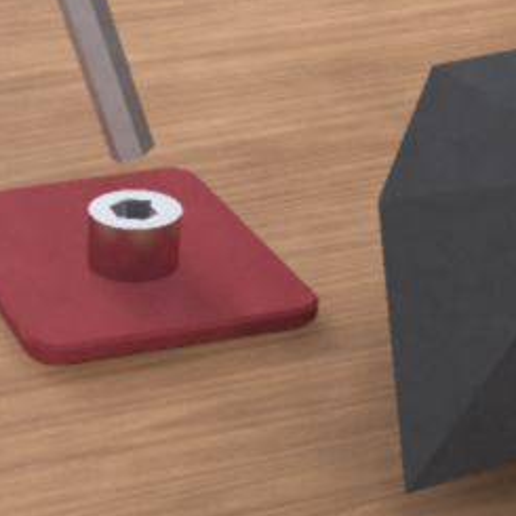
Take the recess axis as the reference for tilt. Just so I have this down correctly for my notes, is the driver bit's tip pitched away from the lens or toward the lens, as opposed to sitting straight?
Toward
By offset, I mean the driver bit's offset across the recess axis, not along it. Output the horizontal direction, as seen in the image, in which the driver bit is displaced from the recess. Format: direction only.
left
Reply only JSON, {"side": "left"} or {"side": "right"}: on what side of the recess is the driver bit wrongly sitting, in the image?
{"side": "left"}
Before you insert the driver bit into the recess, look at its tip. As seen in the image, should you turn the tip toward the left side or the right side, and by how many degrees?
The left side, 20.7 degrees
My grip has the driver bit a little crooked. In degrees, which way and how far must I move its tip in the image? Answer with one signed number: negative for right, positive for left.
20.7°
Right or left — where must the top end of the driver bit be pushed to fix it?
It must be pushed to the right.
